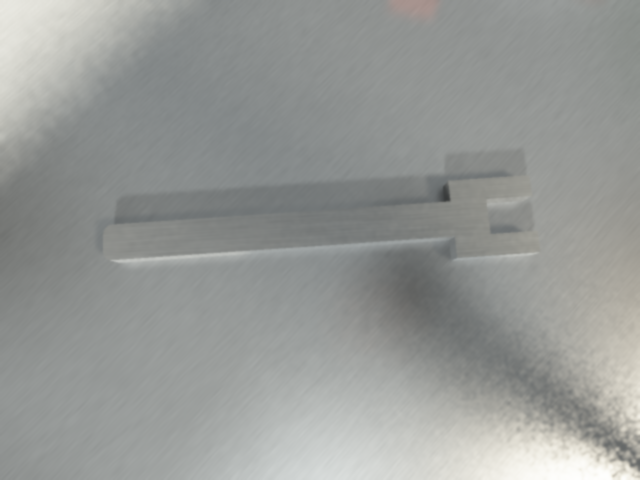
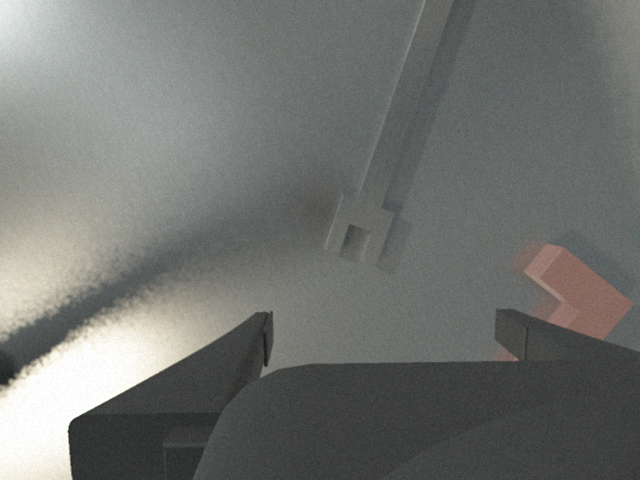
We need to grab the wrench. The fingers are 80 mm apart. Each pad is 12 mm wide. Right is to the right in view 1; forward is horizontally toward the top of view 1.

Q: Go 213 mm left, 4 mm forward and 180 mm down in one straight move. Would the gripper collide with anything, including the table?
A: Yes.
